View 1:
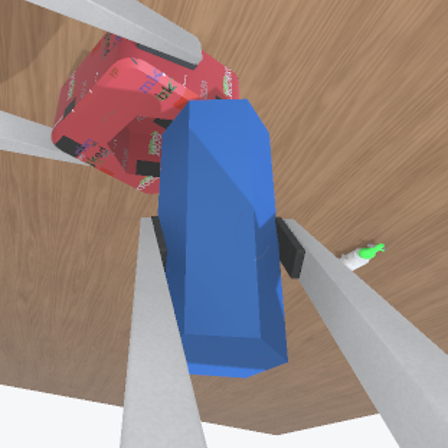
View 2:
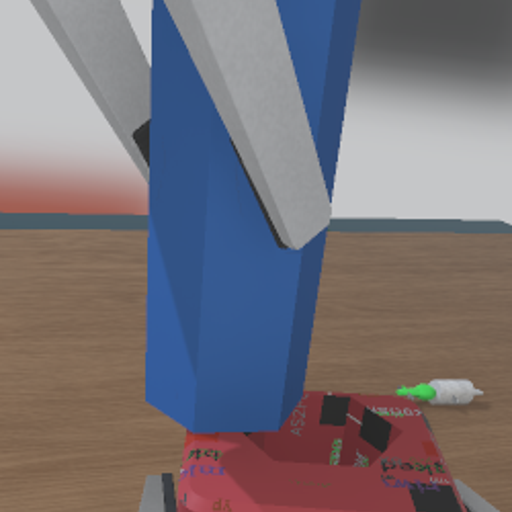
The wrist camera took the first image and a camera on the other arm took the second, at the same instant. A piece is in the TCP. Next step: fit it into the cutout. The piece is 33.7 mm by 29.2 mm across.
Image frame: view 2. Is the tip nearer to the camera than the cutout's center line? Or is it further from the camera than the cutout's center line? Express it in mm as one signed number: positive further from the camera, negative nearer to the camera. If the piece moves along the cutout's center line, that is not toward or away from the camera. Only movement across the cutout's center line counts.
8.1
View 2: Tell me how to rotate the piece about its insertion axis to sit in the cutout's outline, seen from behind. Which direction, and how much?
Clockwise, 11 degrees
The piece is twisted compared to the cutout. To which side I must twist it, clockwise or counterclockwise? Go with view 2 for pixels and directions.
Clockwise
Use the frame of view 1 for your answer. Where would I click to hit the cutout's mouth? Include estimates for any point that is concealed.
(155, 149)
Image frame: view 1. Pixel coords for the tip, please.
(214, 133)
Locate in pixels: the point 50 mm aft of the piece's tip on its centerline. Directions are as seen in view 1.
(216, 269)
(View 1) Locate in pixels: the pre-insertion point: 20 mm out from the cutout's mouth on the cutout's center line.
(153, 196)
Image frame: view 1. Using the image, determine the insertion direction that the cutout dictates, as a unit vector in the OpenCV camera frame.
[0.11, -0.85, 0.51]
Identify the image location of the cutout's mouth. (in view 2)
(315, 426)
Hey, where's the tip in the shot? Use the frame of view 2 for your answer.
(224, 399)
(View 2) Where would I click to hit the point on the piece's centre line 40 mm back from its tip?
(240, 200)
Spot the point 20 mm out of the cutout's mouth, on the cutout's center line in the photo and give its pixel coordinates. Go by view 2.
(330, 330)
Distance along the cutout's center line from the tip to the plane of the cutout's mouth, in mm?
0.2 mm
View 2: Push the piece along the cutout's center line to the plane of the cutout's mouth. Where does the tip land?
(223, 399)
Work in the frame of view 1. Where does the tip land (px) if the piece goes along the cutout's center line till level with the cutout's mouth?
(214, 133)
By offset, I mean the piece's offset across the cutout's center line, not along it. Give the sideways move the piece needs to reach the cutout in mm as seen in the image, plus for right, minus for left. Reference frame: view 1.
-19.2 mm
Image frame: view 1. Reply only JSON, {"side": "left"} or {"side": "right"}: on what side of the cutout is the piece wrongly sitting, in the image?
{"side": "right"}
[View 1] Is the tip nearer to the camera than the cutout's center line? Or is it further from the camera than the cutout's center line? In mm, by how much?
Nearer, 7.7 mm
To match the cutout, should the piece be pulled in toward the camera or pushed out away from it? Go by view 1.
Pushed out
